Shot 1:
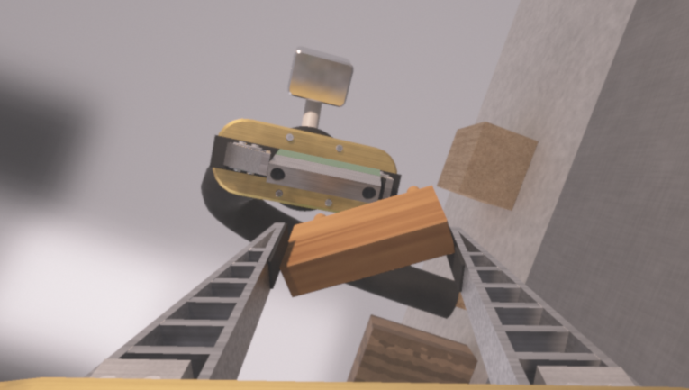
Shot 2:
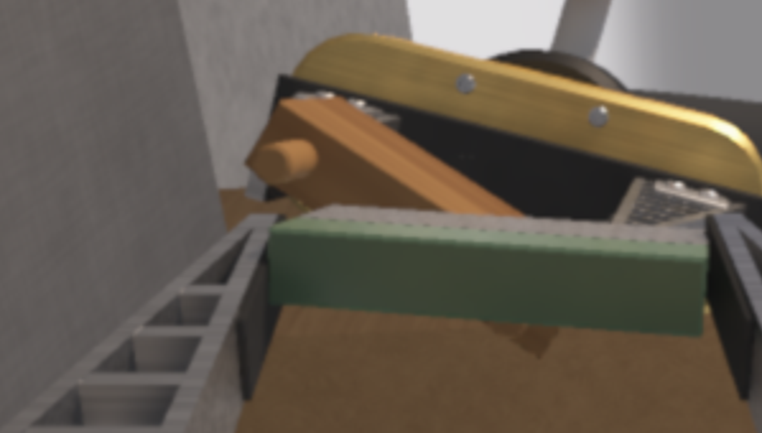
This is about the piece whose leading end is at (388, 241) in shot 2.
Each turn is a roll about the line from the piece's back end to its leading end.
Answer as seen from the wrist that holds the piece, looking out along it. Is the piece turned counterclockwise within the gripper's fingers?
Yes
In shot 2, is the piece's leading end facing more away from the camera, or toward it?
Toward
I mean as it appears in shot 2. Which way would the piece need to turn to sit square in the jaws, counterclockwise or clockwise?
Counterclockwise
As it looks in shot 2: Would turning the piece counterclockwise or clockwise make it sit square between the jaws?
Counterclockwise
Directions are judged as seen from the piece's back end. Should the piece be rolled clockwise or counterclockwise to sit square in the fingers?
Clockwise
